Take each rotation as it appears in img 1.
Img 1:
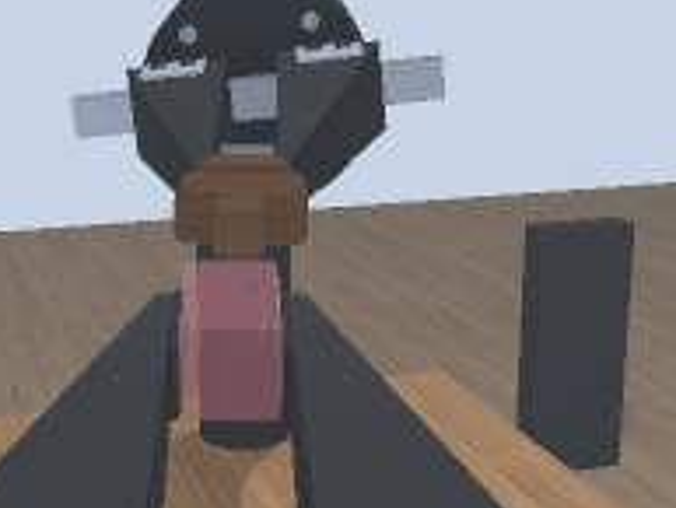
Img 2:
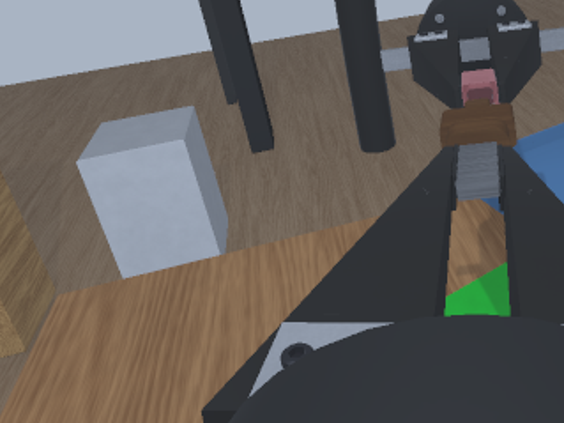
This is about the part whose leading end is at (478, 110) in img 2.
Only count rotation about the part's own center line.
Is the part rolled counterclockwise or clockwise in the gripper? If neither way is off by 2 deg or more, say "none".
Clockwise
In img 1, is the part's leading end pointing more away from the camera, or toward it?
Toward
